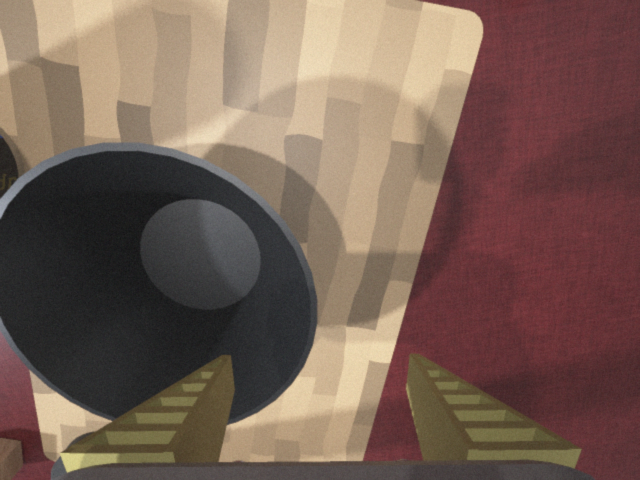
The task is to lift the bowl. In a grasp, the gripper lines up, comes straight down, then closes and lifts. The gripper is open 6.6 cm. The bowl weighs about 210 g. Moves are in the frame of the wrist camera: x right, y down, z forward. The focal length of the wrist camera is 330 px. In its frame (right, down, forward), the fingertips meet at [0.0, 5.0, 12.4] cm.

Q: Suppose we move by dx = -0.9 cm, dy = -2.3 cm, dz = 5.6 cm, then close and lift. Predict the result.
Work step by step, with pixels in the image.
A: Open fingertips: [243, 288] and [364, 287]
Their height above the table: 6.2 cm
Way in: clear.
The fingers overlap it by 1.3 cm from their tips.
Width at the pads: 1.1 cm
Once gripped, the pads press on it about 15° from head-on.
Weight: about 210 g
Center of mass: [185, 275], 7.9 cm horizontally from the middle of where it's gripped
That's more twist than the pads can resist.
Answer: It swings in the fingers, since they grip too far from its center of mass.

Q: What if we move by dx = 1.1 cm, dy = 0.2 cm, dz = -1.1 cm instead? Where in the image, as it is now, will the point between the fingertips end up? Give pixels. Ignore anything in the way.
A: [353, 389]

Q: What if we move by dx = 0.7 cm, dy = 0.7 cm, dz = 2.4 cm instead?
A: [336, 365]

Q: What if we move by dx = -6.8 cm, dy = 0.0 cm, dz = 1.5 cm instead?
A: [158, 358]

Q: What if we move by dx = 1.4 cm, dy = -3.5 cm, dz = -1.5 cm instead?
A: [363, 283]
